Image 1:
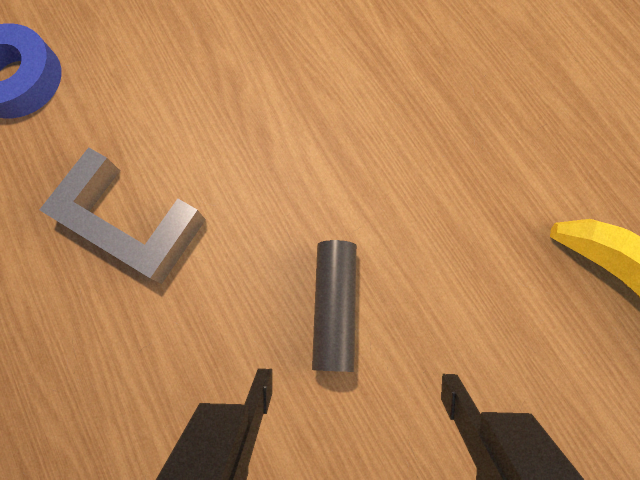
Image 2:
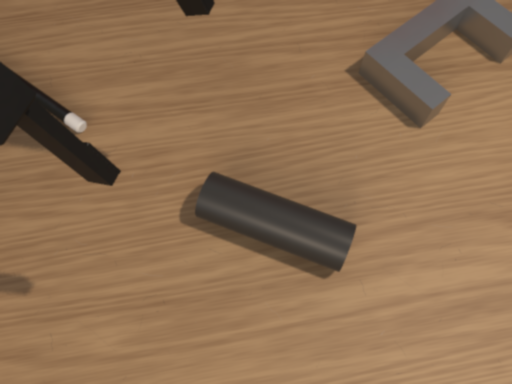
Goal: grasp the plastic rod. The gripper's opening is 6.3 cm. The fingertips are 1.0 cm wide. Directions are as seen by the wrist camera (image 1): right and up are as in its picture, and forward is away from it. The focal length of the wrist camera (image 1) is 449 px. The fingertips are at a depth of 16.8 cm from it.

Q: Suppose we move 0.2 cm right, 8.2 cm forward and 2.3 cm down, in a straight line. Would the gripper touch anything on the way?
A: No.

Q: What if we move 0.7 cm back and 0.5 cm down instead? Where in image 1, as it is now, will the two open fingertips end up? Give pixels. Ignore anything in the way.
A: (270, 400) and (446, 406)

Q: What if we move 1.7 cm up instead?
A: (272, 335) and (441, 340)

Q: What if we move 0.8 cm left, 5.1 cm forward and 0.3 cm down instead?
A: (266, 354) and (395, 357)

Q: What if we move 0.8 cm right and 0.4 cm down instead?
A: (292, 391) and (461, 396)

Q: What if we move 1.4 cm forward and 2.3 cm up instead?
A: (276, 314) and (431, 318)

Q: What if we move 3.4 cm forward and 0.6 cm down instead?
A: (280, 370) and (420, 374)

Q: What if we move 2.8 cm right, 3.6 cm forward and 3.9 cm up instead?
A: (342, 271) and (481, 275)
